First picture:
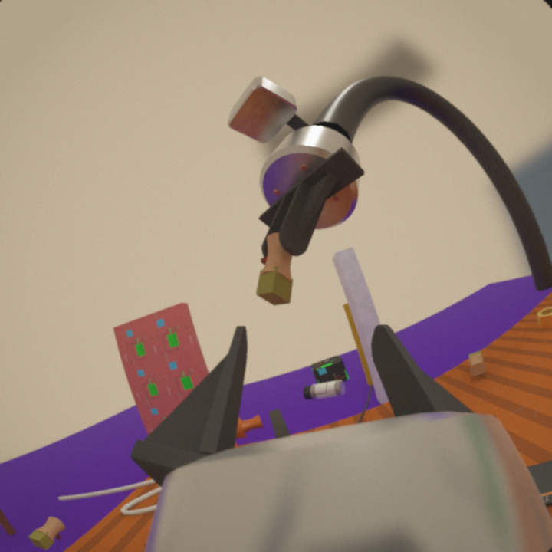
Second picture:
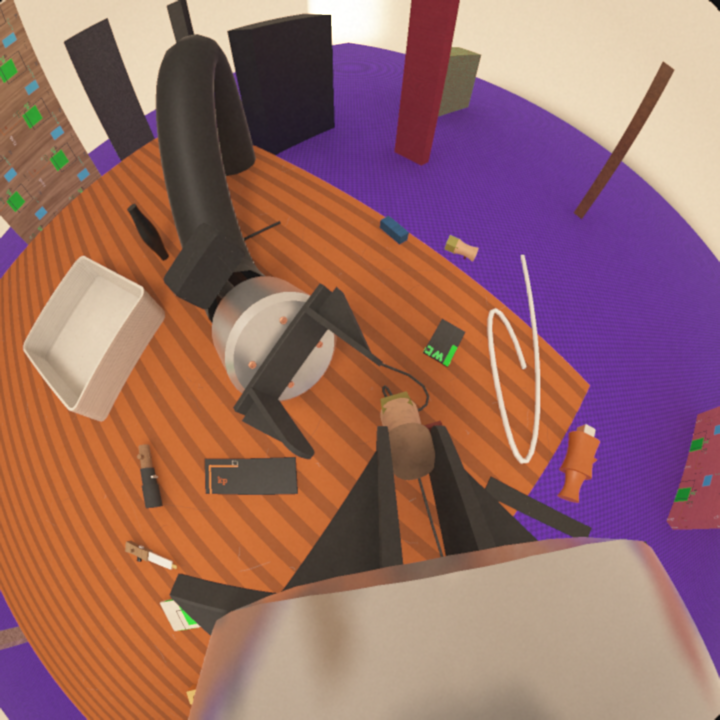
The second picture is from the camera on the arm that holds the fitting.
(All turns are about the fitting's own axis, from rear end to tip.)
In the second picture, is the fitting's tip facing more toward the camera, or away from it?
away

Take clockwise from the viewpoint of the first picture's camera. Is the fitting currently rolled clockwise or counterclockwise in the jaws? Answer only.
clockwise

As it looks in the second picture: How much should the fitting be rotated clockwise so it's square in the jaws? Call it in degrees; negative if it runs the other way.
+17

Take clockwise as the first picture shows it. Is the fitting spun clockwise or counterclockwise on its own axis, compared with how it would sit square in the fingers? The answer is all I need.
clockwise

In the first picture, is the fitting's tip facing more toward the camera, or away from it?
toward

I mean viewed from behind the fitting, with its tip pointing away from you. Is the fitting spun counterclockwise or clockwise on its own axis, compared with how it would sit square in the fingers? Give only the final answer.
counterclockwise
